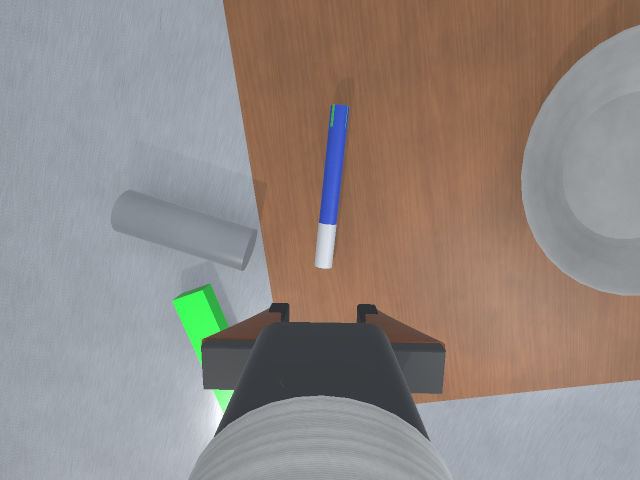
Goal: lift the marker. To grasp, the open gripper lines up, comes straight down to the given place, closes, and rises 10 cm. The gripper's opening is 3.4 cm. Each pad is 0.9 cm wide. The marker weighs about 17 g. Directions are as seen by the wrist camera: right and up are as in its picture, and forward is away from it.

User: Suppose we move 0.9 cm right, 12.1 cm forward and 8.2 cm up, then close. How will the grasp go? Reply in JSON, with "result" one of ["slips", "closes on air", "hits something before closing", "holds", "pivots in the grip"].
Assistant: {"result": "holds"}

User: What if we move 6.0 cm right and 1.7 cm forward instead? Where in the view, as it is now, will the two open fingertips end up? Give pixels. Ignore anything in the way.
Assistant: (399, 306) and (460, 307)

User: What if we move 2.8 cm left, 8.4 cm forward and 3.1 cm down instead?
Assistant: (263, 328) and (307, 329)

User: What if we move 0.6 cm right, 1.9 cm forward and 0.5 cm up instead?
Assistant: (303, 297) and (363, 298)

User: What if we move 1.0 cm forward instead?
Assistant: (291, 309) and (354, 309)

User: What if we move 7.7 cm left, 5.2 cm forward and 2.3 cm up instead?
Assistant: (182, 260) and (232, 261)

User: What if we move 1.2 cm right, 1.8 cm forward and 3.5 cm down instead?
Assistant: (313, 367) and (374, 368)

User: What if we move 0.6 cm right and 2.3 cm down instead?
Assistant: (300, 359) and (367, 360)

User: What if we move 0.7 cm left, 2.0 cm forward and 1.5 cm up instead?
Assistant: (280, 279) and (340, 280)
